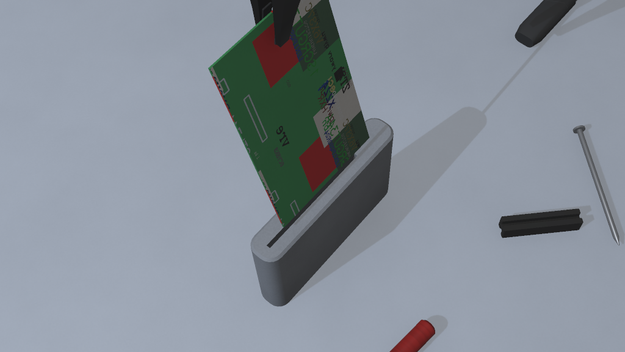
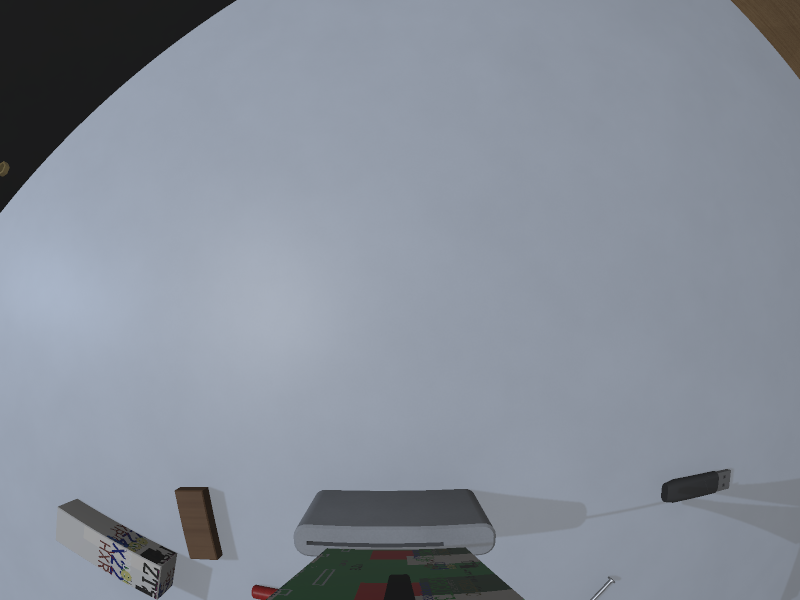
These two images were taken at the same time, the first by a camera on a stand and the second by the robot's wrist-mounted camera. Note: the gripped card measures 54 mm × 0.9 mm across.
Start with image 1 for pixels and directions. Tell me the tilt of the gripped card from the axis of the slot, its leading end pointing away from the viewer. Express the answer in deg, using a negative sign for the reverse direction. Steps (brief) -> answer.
Leading end at [327, 181]
50 mm back along its center line: [294, 94]
If it were straight, that would be at [324, 111]
The difference has a component of 22.3 px away from the viewer
At about 2.31 px/mm, that's 22.3 / 2.31 = 9.7 mm
Its tail end leans asin(9.7 / 50) = 11° that way, so its leading end points toward the viewer
Final answer: -11
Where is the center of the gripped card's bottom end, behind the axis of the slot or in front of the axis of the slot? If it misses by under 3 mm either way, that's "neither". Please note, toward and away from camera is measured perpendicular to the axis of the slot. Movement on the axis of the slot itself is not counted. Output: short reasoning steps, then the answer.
Image 1: leading end at [327, 181], slot at [313, 199]
Image 2: leading end at [396, 550], slot at [374, 545]
Let g be the gap along the axis, d the offset away from image 1's camera, and s the offset to the right in image 1
s ≈ 6.2 mm
In image 1 it looks 6.9 mm out along the axis: 0.47 g + 0.88 d - 0.02 s = 6.9
In image 2 it looks 1.2 mm out along the axis: 0.42 g - 0.69 d + 0.59 s = 1.2
Solving: g = 3.9 mm, d = 5.9 mm
Final answer: Behind
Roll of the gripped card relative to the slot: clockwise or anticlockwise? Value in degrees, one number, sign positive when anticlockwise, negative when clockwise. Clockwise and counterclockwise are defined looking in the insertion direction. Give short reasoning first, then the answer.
Across its leading end, its midline runs from [285, 224] to [366, 139]
Matched to the slot, that would run from [285, 224] to [366, 139]
So it's rolled about 0°
Final answer: 0
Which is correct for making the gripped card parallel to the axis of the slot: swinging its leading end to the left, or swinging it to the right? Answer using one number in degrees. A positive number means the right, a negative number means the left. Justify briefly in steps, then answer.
Leading end at [327, 181]
50 mm back along its center line: [294, 94]
If it were straight, that would be at [324, 111]
The difference has a component of 29.3 px to the left
At about 2.8 px/mm, that's 29.3 / 2.8 = 10.5 mm
Its tail end leans asin(10.5 / 50) = 12° that way, so its leading end points to the right
Final answer: -12
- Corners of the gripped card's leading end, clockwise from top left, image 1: [365, 139], [367, 140], [286, 225], [285, 224]
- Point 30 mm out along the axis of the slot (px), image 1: [310, 161]
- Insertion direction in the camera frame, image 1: [0.03, 0.50, 0.87]
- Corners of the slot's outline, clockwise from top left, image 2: [307, 540], [442, 542], [442, 546], [307, 544]
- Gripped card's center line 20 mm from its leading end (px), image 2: [395, 558]
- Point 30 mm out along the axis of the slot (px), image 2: [370, 580]
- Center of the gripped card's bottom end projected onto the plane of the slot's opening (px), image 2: [396, 546]
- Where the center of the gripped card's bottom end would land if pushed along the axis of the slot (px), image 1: [327, 185]
